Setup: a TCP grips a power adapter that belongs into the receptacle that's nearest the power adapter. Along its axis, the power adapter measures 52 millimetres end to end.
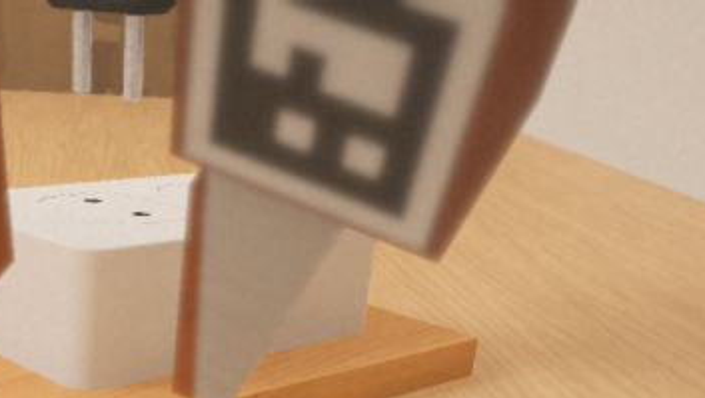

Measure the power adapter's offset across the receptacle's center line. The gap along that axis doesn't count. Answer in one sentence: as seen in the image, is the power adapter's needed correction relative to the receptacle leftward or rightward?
Its needed correction is rightward.

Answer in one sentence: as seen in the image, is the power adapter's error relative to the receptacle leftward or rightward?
Its error is leftward.

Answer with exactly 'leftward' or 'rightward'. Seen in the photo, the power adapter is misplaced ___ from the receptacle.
leftward
